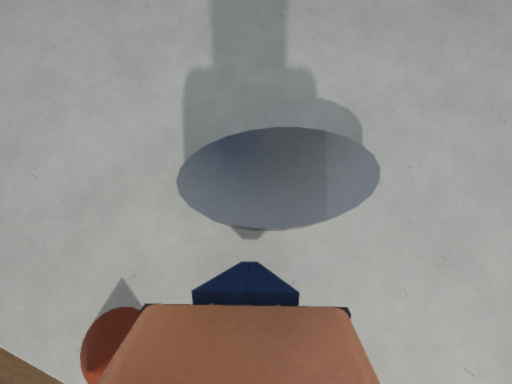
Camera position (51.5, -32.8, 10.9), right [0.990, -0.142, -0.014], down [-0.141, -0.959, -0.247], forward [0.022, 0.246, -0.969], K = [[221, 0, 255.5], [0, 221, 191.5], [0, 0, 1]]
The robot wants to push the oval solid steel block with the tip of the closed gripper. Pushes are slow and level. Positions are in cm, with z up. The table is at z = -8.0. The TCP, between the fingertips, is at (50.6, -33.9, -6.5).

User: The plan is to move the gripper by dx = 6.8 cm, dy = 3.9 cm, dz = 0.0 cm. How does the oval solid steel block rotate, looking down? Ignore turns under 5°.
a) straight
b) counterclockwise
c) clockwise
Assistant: b

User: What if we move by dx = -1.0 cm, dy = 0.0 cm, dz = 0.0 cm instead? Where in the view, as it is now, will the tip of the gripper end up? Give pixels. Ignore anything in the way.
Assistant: (236, 267)
